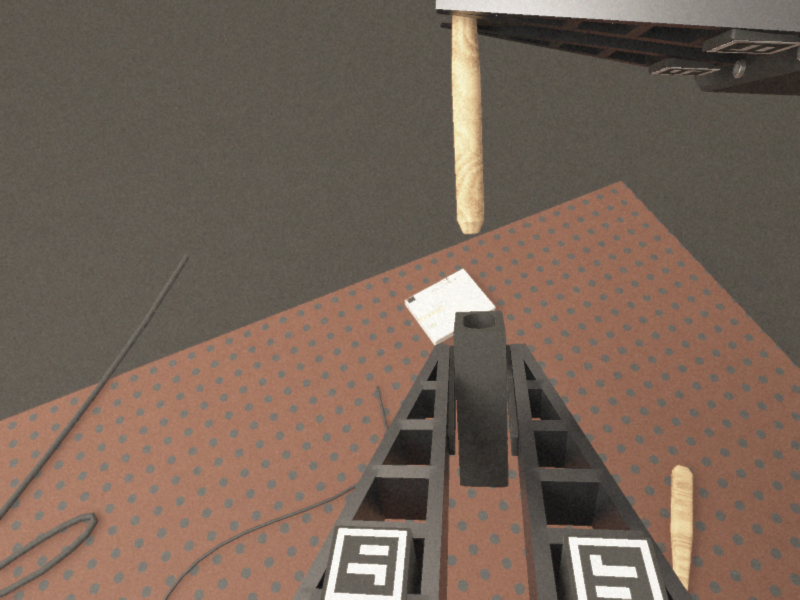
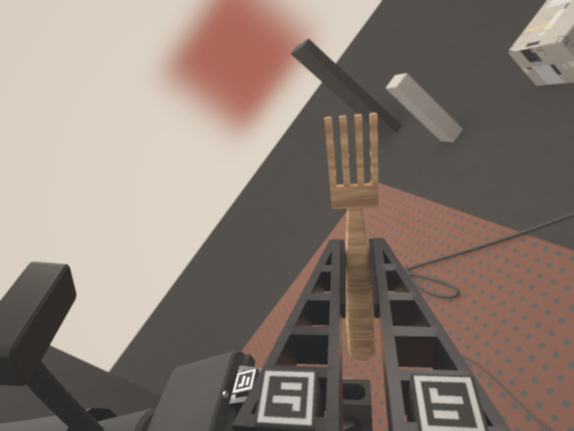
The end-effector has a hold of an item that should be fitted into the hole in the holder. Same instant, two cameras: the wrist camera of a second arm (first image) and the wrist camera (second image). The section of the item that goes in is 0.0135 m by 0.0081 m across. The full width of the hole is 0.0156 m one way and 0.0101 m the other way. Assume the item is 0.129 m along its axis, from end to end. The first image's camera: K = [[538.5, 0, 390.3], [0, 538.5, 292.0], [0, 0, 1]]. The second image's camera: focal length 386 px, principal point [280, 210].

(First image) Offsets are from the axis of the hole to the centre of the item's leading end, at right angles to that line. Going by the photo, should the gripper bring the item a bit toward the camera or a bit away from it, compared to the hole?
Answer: A bit toward the camera, 6.5 mm.
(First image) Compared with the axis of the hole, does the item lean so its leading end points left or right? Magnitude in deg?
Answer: 0°
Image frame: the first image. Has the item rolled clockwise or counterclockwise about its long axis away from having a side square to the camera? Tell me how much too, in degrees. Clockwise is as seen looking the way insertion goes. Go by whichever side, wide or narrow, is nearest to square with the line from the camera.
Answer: clockwise, 1°
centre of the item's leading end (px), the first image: [471, 231]
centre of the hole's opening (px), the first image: [478, 320]
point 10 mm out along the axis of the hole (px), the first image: [477, 290]
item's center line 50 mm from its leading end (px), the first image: [465, 60]
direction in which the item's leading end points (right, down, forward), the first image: [0.07, 0.96, 0.25]
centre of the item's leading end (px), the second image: [361, 356]
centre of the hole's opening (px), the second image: [351, 391]
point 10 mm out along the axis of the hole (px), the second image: [350, 379]
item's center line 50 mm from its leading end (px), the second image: [358, 283]
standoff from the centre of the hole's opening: 27.3 mm
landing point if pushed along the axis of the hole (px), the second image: [363, 389]
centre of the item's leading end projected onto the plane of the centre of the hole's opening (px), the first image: [474, 314]
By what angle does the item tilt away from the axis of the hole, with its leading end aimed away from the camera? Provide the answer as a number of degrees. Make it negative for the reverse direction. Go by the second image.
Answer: 0
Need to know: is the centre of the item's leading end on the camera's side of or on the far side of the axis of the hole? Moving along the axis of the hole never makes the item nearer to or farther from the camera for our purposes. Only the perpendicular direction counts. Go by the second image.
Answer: far side
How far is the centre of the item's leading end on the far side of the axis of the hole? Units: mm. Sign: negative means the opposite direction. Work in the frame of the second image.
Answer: 1.3
